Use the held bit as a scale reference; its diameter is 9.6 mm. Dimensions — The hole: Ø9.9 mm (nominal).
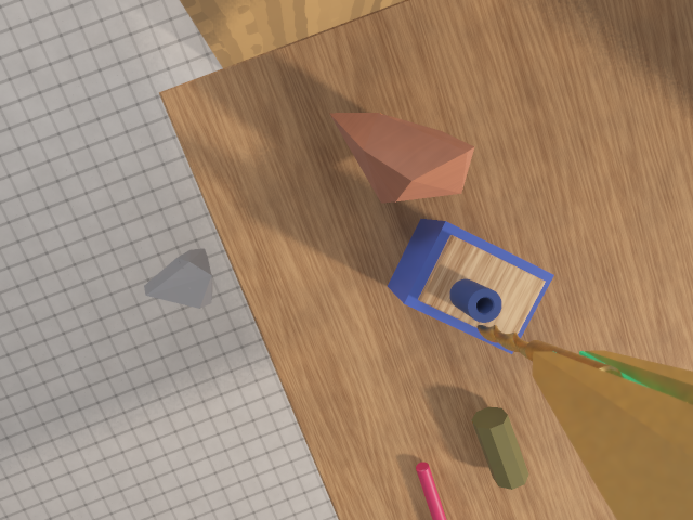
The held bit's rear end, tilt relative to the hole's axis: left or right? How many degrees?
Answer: 3 degrees left
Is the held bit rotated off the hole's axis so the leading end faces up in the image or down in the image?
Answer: down
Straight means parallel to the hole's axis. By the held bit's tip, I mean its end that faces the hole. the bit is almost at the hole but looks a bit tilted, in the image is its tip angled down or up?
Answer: its tip is angled down.
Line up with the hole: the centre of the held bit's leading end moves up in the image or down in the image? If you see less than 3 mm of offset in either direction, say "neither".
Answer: up
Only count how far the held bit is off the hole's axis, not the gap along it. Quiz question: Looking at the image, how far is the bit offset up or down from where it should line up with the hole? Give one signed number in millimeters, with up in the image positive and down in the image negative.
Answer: -13.5 mm
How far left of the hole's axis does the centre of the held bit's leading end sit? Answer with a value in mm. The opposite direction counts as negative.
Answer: +0.9
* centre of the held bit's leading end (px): (484, 329)
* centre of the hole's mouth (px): (485, 305)
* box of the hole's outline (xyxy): [476, 297, 493, 314]
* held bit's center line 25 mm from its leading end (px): (502, 336)
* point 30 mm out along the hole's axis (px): (509, 319)
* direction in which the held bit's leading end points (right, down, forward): [-0.02, 0.02, 1.00]
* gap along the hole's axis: 2.9 mm
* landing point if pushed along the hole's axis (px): (482, 328)
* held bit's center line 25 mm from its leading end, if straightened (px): (504, 343)
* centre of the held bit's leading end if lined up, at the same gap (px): (487, 306)
